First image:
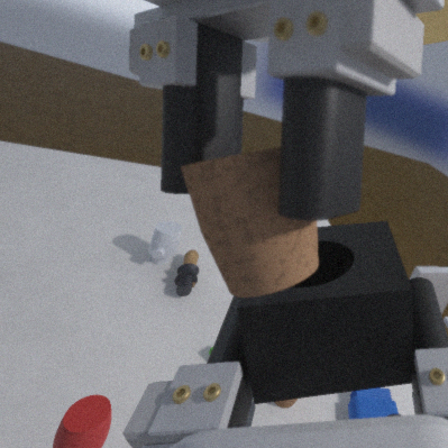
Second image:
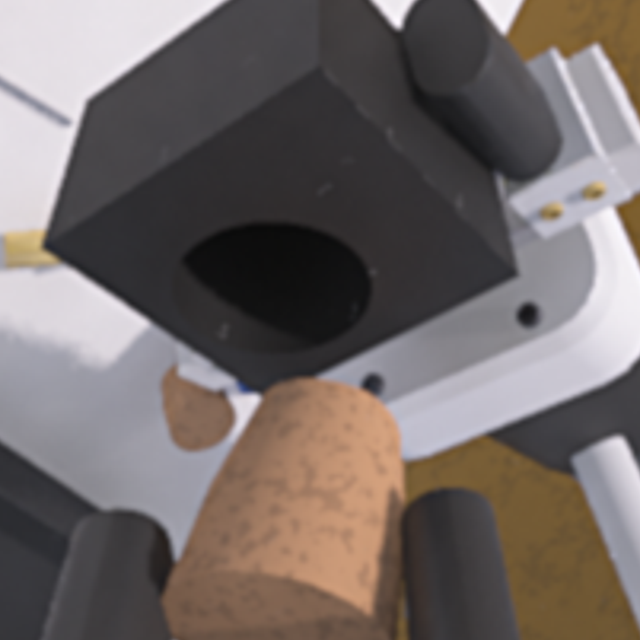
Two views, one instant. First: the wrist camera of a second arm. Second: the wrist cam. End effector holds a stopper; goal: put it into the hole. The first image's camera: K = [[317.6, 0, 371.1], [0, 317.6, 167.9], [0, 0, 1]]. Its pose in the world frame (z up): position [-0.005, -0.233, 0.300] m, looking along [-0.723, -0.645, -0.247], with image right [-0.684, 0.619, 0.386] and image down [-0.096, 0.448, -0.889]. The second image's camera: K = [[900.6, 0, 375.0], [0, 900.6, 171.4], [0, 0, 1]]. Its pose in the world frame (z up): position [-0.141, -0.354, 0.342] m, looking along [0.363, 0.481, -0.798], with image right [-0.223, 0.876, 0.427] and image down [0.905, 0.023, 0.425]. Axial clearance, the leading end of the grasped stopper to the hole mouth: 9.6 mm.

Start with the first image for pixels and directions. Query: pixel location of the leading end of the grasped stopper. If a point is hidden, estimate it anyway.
(275, 275)
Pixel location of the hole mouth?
(311, 261)
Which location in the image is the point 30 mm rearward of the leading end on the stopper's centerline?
(250, 166)
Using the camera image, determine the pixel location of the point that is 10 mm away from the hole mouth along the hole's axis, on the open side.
(308, 234)
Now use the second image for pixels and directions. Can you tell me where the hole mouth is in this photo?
(273, 292)
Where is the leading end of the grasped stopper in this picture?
(327, 428)
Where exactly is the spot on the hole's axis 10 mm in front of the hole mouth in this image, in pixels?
(270, 346)
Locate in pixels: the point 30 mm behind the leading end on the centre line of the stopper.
(281, 615)
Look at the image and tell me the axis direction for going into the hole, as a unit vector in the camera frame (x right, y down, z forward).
[-0.06, -0.66, 0.75]
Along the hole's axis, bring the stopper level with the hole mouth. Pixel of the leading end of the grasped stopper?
(326, 377)
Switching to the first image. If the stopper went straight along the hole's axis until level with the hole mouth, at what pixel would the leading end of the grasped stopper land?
(279, 305)
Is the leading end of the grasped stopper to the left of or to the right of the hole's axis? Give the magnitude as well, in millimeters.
Left, 10.9 mm
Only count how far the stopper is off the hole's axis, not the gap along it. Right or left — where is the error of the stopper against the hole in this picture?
Left
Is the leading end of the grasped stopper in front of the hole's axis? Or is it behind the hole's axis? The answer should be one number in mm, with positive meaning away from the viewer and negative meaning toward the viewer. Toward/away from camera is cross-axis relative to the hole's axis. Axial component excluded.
-20.1
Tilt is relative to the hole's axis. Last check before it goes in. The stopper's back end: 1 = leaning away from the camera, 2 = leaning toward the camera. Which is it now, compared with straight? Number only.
1
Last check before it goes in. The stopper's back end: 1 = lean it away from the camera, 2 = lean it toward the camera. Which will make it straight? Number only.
2
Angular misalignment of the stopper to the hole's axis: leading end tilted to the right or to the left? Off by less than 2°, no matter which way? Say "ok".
Right
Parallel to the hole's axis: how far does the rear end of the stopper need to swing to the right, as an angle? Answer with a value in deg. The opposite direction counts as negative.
5
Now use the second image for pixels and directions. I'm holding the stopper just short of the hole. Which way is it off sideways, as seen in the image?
Right.
